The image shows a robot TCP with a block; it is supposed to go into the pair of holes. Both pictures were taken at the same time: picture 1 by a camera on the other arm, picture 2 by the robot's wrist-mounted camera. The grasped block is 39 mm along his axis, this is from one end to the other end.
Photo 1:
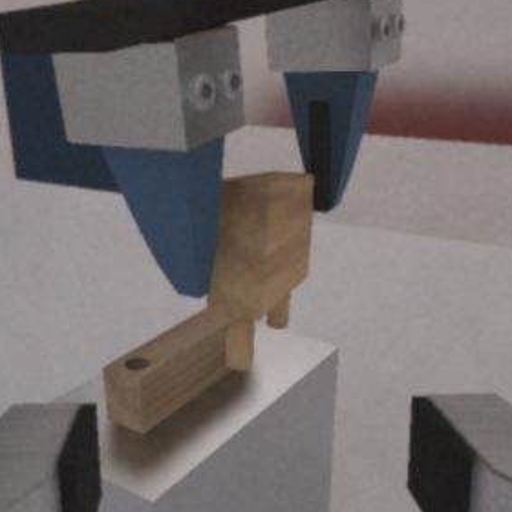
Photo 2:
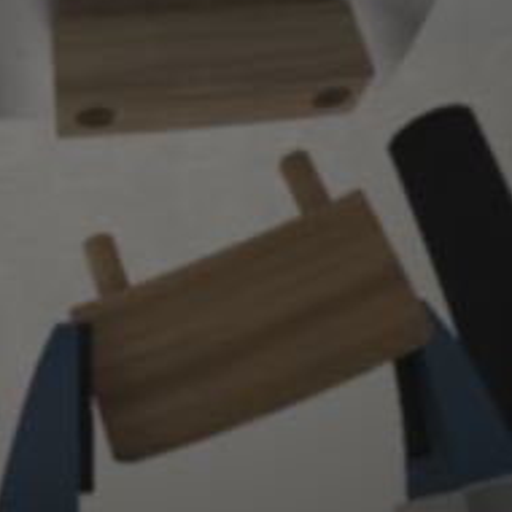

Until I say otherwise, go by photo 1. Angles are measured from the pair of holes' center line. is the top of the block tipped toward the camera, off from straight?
no
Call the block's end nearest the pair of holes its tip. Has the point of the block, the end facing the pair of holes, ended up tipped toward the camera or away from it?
Toward the camera
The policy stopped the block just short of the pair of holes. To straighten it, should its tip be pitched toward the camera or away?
Its tip should be pitched away from the camera.
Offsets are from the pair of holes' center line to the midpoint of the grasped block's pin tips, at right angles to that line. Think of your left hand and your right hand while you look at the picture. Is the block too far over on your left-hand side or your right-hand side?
It's too far over on the right-hand side.
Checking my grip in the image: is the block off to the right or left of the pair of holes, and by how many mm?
Right, 19 mm
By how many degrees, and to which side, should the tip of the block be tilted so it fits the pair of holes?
4° to the right
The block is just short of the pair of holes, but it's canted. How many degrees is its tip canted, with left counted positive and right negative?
+4°
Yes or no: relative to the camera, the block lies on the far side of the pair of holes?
No
